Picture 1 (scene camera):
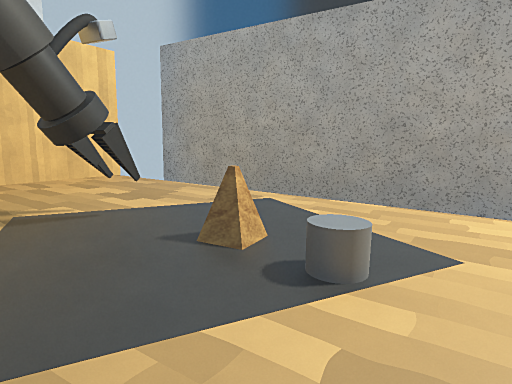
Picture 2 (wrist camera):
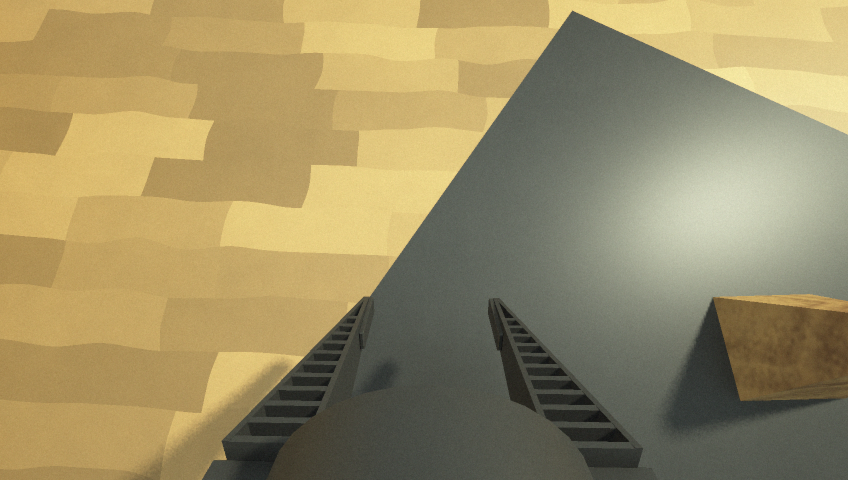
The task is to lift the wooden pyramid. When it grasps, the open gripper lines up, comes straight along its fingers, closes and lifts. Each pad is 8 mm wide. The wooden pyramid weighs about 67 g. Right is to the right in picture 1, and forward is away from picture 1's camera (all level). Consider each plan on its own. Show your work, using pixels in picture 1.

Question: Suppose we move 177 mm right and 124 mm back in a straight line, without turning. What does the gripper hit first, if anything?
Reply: Path of the gripper's tip: [124, 177] to [240, 192]
Height above the table: 54 mm to 54 mm
After 160 mm, a finger hits the wooden pyramid at [222, 192].
Answer: The wooden pyramid

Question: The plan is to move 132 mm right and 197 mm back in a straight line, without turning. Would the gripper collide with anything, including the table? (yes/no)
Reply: Path of the gripper's tip: [124, 177] to [184, 205]
Height above the table: 54 mm to 54 mm
Nothing is in the way.
Answer: no
